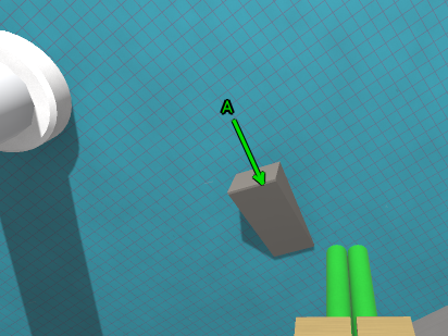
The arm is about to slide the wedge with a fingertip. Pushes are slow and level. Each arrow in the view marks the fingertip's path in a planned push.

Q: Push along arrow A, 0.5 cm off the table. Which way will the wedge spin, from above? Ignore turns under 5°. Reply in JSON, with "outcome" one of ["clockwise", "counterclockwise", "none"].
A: {"outcome": "none"}
